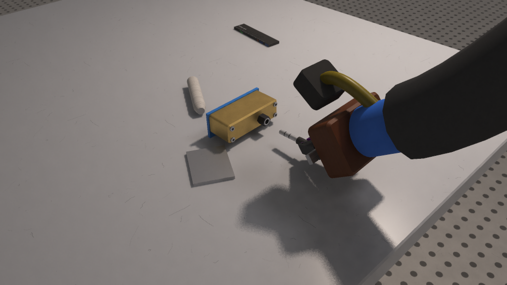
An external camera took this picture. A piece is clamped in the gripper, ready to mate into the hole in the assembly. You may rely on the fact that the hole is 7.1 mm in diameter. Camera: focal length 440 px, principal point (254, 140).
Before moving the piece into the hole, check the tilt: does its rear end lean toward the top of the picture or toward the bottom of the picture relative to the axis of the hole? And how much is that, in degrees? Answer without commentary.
Up, 2°
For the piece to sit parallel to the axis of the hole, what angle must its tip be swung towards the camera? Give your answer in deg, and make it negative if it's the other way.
2
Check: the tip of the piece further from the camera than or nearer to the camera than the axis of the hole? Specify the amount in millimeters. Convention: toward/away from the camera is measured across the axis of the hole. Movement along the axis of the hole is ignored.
Hard to tell from this view: probably between 9.0 mm nearer and 1.0 mm further. I'd look again from closer, or from another side.
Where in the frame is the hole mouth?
(266, 121)
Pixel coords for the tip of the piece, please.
(280, 131)
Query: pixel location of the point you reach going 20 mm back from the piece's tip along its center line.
(292, 137)
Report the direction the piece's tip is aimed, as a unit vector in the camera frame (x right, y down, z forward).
[-0.70, -0.37, 0.61]
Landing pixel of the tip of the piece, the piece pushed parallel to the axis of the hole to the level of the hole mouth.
(264, 122)
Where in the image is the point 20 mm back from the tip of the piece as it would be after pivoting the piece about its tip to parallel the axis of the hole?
(292, 137)
